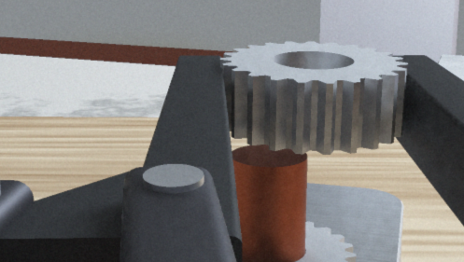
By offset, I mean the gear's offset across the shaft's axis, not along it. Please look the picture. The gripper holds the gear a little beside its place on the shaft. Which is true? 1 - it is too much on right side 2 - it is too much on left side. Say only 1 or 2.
1
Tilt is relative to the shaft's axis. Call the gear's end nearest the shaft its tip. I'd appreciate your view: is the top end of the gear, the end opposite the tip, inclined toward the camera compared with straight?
Yes
